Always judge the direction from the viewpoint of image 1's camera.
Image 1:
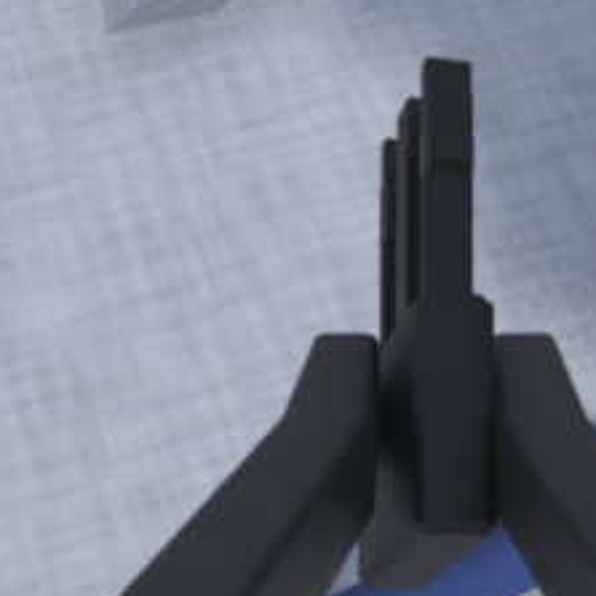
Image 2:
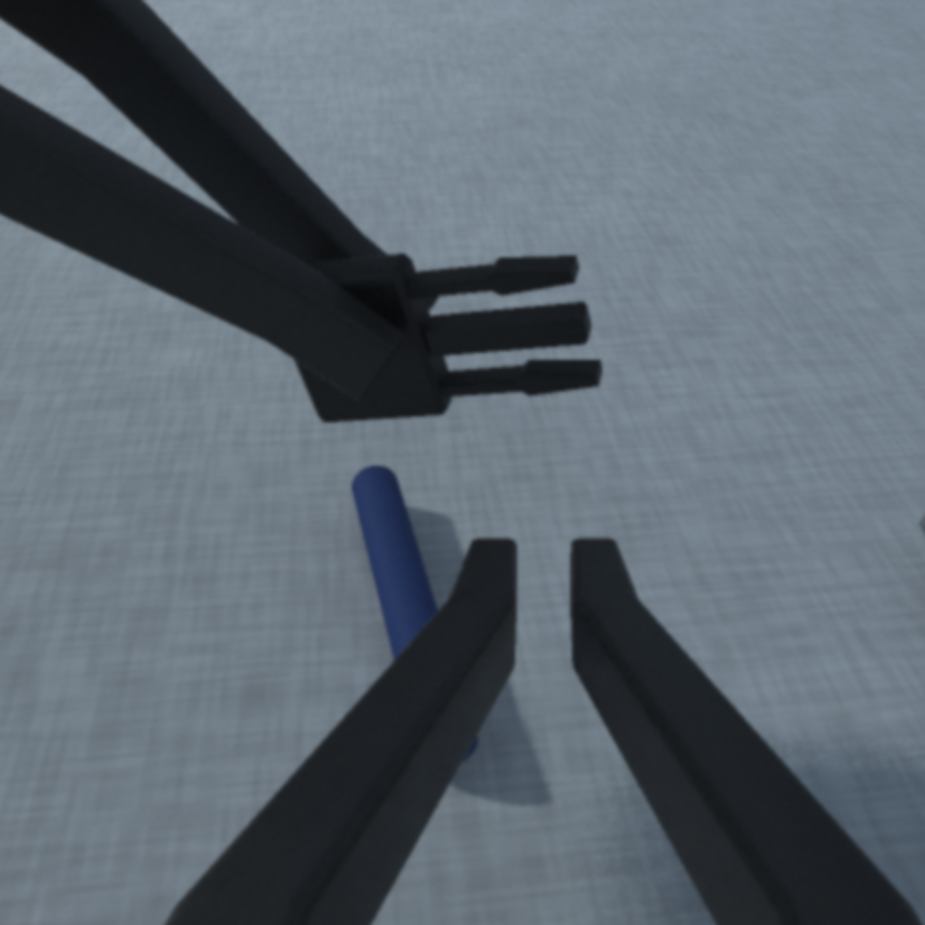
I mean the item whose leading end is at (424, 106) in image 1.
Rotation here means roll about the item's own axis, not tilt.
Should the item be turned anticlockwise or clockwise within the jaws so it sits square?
Anticlockwise
